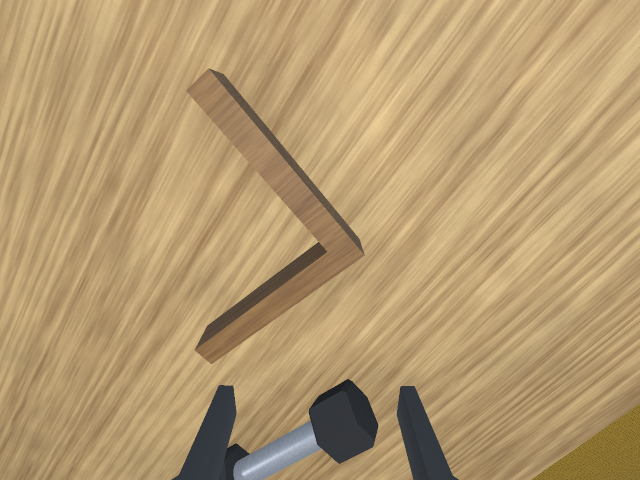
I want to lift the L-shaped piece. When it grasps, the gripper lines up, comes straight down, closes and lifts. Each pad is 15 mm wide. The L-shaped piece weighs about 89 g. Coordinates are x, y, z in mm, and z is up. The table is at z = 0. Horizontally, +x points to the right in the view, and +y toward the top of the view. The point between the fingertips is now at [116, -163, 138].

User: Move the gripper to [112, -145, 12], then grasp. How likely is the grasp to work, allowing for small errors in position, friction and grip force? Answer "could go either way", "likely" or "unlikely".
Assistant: could go either way

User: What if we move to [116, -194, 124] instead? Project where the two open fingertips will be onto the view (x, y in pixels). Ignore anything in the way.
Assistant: [248, 423] and [383, 424]

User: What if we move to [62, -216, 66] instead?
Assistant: [185, 367] and [280, 367]

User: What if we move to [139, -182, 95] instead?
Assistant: [302, 357] and [420, 357]
